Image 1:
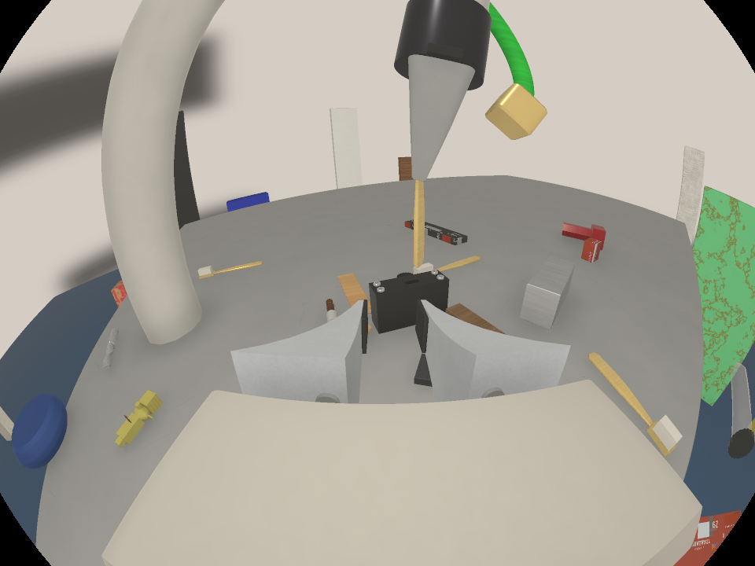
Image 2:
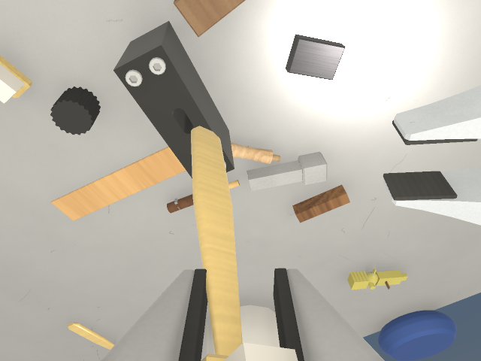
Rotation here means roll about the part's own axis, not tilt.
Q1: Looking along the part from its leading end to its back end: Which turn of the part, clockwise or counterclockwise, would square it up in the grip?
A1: clockwise
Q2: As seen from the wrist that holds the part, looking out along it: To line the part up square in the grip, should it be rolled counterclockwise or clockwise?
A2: counterclockwise
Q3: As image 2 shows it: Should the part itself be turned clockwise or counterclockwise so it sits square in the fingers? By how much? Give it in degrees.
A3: counterclockwise, 31°
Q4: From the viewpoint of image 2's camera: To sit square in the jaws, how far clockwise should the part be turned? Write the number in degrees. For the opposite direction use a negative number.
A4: -31
